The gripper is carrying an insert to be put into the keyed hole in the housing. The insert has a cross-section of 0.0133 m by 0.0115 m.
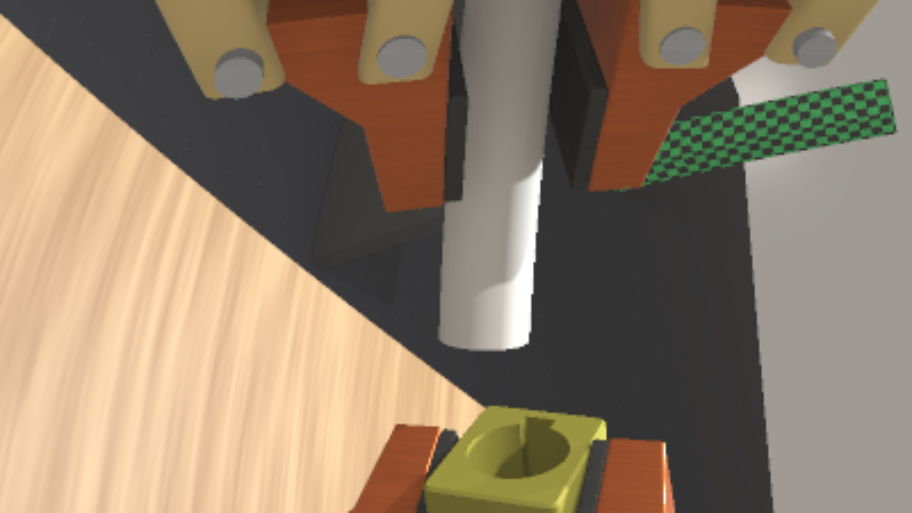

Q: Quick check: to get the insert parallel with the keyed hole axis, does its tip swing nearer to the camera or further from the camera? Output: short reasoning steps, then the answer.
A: If it were straight, the insert would be seen about 67° from end-on
It's seen about 76° from end-on
Its back end leans 76 - 67 = 9° further from the camera, so its tip points nearer to the camera
Answer: Further

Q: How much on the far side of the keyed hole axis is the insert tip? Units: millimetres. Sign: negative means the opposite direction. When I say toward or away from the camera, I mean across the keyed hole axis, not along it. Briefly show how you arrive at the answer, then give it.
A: Tip at (484, 338), keyed hole at (517, 450)
Gap along the axis ≈ 10.0 mm
Pushed straight in, it lands at (489, 409)
Its miss has a component of 43.2 px further from the camera
Scale that way ≈ 3.9 px/mm
Offset = 43.2 / 3.9 = 11.1 mm
Answer: +11.1

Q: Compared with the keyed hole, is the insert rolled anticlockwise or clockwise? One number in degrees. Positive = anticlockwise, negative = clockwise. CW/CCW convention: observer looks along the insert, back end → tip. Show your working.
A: Across its tip, its midline runs from (440, 335) to (528, 341)
Matched to the keyed hole, that would run from (444, 333) to (525, 343)
So it's rolled about 15° anticlockwise
Answer: +15

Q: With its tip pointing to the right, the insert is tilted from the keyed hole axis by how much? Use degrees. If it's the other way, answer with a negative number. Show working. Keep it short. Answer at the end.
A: Tip at (484, 338)
30 mm back along its center line: (502, 95)
If it were straight, that would be at (474, 97)
The difference has a component of 27.4 px to the right
At about 8.53 px/mm, that's 27.4 / 8.53 = 3.2 mm
Its back end leans asin(3.2 / 30) = 6° that way, so its tip points to the left
Answer: -6
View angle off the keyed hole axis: 60°
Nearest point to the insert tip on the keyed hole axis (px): (512, 374)
